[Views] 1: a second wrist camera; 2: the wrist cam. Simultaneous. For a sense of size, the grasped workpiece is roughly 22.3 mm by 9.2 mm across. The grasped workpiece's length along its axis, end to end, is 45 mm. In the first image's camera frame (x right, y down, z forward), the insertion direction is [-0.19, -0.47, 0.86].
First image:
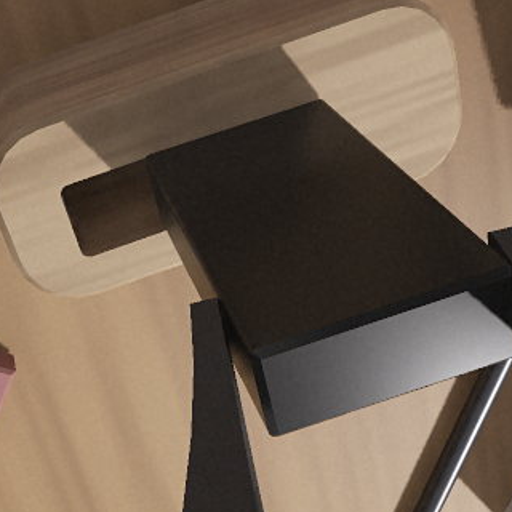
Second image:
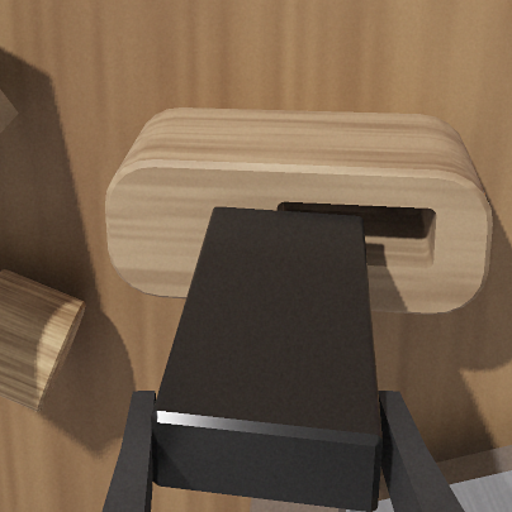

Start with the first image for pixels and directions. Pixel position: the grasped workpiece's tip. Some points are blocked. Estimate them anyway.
(240, 160)
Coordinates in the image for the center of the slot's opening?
(162, 192)
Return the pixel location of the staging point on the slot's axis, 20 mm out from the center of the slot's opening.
(201, 266)
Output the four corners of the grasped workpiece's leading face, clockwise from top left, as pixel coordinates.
(149, 157), (317, 103), (328, 162), (165, 215)
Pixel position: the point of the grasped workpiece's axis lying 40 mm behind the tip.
(367, 324)
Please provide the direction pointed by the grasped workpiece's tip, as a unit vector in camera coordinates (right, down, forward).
[-0.19, -0.47, 0.86]
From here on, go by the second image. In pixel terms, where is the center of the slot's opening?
(354, 235)
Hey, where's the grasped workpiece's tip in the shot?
(286, 236)
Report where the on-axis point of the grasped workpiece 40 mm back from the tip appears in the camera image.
(267, 426)
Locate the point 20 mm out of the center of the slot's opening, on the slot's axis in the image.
(359, 313)
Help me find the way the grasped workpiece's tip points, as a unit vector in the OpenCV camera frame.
[0.16, -0.28, 0.95]
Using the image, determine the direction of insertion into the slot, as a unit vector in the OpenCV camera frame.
[0.16, -0.28, 0.95]
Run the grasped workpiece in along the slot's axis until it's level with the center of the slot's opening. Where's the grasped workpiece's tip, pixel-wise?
(286, 235)
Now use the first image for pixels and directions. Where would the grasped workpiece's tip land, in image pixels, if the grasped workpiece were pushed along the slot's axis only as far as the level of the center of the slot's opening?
(240, 159)
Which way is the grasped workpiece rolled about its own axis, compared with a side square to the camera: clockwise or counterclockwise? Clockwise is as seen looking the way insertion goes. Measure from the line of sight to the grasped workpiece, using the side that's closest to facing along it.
Clockwise
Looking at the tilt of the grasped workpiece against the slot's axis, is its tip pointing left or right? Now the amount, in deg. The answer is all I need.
0 degrees
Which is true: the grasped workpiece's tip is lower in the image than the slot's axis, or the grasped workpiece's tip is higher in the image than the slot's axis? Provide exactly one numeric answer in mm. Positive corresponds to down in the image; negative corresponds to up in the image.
-3.5
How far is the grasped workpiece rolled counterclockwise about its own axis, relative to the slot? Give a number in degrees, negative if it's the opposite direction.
-1
